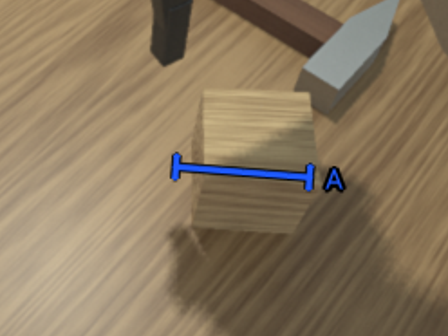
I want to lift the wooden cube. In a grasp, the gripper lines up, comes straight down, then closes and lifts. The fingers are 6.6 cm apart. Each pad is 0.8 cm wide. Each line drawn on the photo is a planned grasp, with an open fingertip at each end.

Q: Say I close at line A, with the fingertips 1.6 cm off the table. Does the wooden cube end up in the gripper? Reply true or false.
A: true
